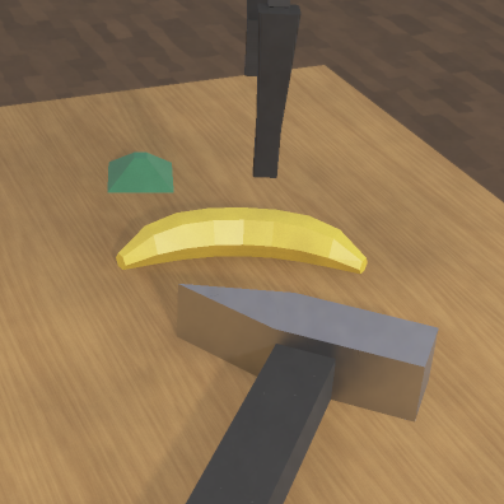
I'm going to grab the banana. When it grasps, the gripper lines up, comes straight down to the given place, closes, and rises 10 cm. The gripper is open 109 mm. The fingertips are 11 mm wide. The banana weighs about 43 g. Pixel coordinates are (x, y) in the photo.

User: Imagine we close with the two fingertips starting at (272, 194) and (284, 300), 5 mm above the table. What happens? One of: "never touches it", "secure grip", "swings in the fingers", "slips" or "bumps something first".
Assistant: secure grip
